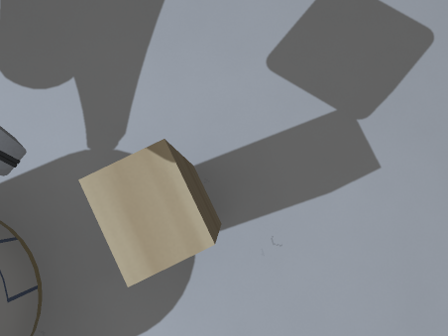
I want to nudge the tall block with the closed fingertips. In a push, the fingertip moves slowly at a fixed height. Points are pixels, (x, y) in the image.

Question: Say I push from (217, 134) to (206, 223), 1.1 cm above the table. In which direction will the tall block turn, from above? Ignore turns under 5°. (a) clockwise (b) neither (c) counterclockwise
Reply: a
